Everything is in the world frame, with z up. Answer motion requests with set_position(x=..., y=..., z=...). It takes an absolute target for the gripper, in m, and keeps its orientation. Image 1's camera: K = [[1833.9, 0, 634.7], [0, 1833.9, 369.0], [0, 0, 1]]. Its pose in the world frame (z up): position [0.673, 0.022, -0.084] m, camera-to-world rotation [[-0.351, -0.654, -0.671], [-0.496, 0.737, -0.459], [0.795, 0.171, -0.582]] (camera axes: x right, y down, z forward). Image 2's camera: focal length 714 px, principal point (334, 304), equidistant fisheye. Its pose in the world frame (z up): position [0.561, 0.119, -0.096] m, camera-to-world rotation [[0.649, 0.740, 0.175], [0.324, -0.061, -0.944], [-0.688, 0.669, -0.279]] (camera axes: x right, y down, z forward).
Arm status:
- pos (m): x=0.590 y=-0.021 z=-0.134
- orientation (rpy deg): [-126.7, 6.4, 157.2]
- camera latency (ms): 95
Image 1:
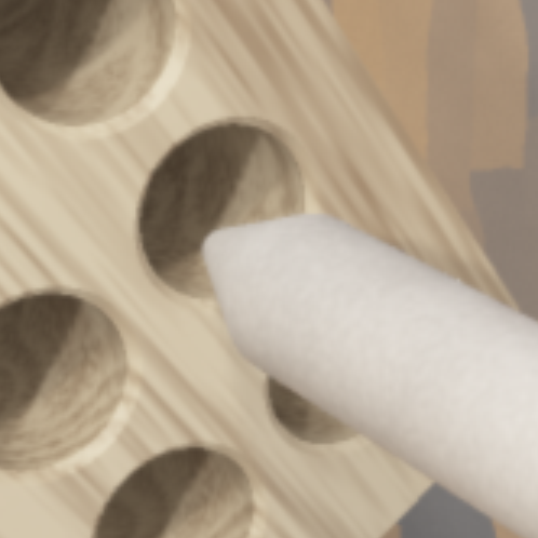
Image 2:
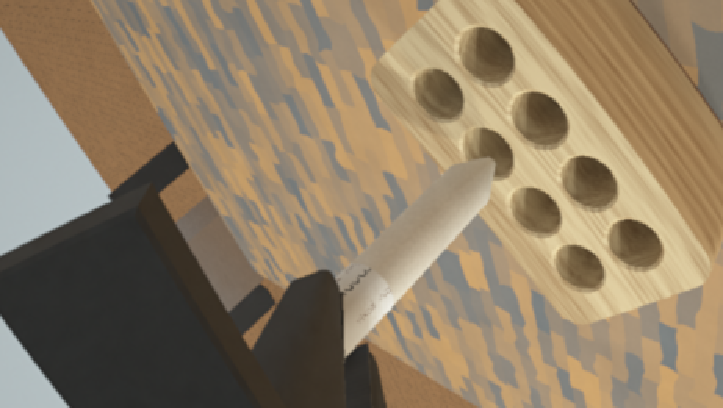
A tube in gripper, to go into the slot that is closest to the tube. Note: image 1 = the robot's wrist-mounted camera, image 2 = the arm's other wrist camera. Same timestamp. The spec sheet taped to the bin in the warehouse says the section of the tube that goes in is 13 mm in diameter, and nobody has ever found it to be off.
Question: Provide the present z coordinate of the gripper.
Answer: -0.134
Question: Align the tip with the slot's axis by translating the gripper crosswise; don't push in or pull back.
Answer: set_position(x=0.589, y=-0.024, z=-0.133)
